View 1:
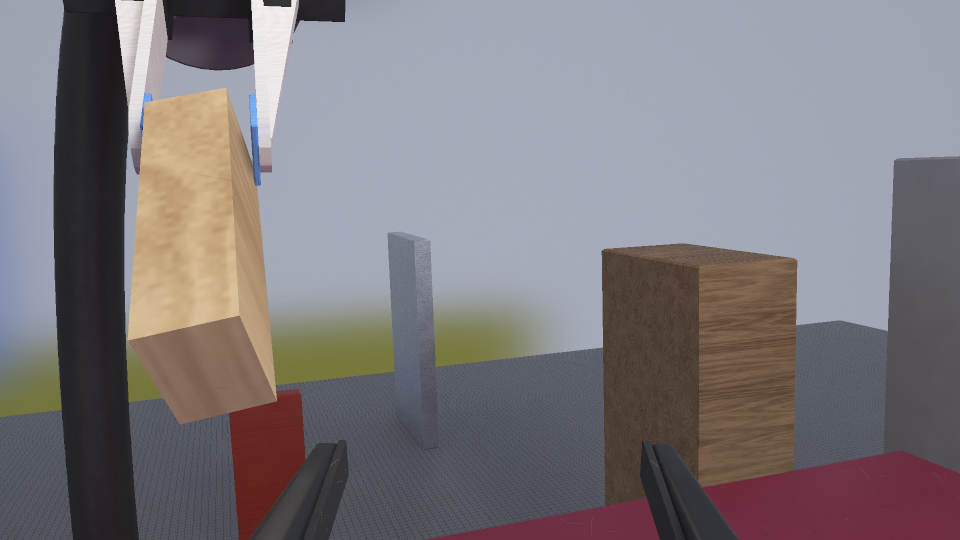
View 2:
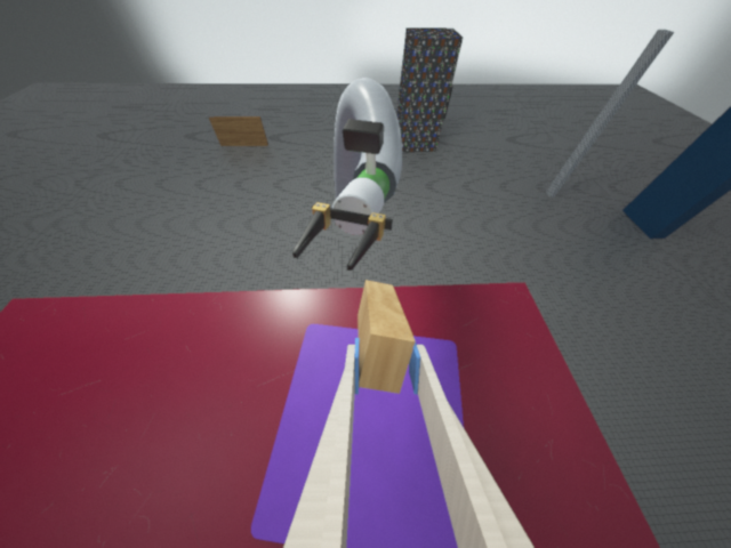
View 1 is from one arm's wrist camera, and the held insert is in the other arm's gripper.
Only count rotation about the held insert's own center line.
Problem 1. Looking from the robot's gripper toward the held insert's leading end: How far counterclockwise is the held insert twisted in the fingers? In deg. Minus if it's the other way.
-12.1
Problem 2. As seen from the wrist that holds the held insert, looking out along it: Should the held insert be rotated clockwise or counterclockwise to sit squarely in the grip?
Counterclockwise
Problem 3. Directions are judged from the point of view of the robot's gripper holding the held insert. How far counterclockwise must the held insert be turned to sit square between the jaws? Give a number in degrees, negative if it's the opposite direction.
12.1
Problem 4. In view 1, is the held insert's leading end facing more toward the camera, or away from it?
Toward
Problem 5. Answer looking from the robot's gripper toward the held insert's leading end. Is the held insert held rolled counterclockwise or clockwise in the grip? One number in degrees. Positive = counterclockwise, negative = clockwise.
-12.1
